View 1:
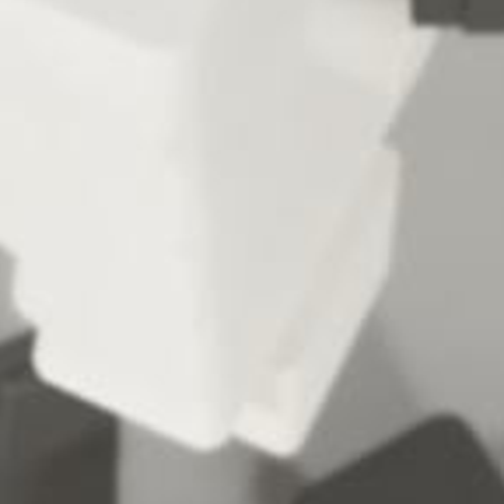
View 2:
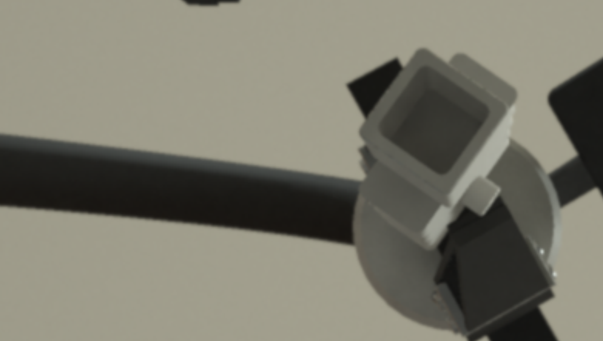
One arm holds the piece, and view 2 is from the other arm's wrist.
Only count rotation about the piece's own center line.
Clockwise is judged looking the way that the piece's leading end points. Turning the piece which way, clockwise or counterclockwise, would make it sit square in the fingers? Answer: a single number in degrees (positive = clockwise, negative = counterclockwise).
-26
